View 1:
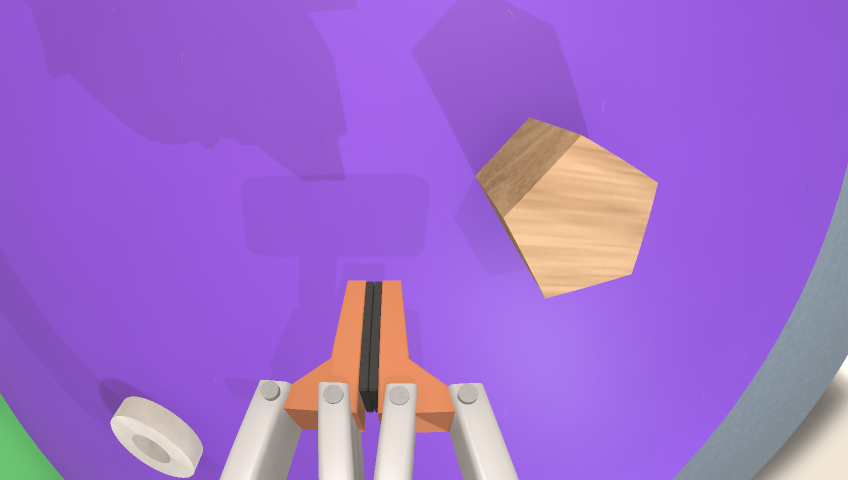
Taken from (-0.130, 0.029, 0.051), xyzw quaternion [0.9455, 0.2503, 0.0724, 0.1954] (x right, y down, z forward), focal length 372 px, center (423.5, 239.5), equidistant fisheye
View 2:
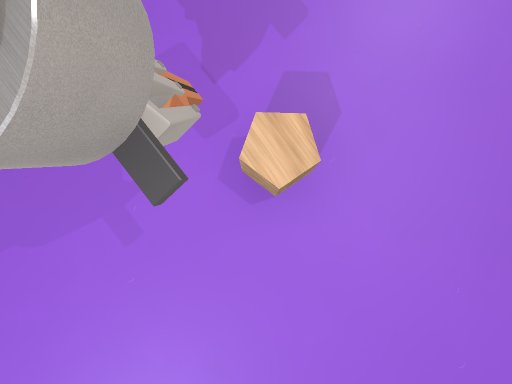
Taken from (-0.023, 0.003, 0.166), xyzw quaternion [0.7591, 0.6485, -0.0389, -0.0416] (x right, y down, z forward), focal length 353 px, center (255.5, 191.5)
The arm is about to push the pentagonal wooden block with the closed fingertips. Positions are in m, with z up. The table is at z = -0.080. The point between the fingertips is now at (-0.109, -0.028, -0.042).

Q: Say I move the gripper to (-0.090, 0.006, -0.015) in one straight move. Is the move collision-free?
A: Yes

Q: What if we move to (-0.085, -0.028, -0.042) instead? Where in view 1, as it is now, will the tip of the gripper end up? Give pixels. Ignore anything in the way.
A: (445, 328)
